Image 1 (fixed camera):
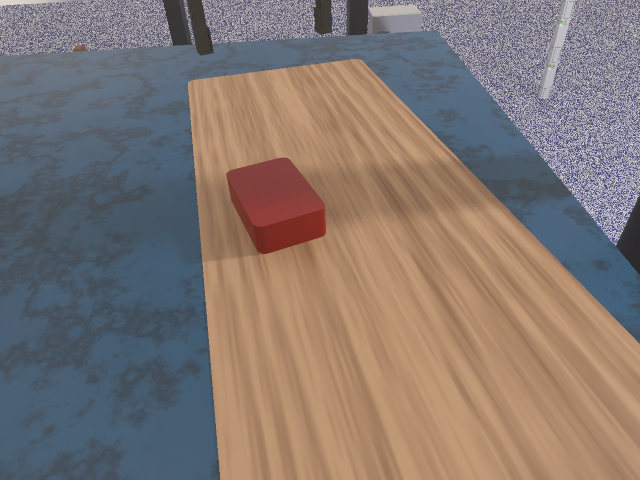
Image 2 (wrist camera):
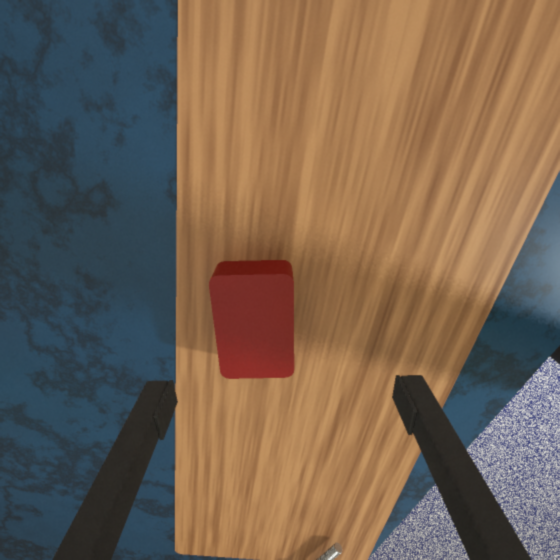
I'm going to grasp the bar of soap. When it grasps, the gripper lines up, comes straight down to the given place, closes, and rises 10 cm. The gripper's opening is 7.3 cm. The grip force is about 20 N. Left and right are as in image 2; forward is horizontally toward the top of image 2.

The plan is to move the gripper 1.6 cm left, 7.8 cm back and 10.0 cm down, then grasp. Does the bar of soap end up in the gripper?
No.
